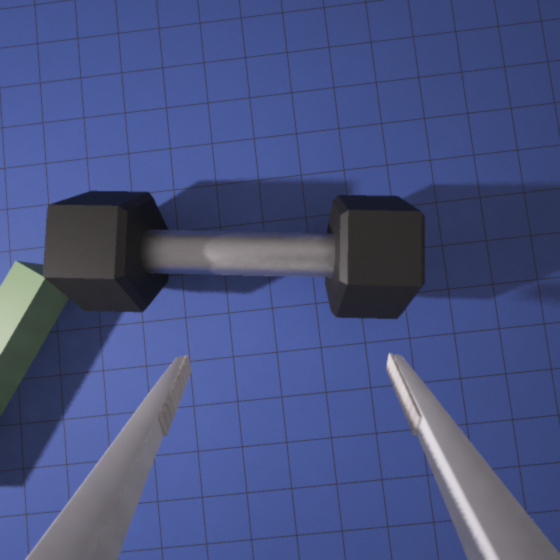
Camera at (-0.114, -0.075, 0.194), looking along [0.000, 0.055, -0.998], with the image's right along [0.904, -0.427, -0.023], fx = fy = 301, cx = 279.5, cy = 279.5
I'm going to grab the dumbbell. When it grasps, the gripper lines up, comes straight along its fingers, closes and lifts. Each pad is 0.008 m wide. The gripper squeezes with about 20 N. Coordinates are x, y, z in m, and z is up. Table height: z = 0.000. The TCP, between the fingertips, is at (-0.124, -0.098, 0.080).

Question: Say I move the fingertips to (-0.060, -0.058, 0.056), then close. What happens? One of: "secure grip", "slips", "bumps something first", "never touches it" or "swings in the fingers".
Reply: slips
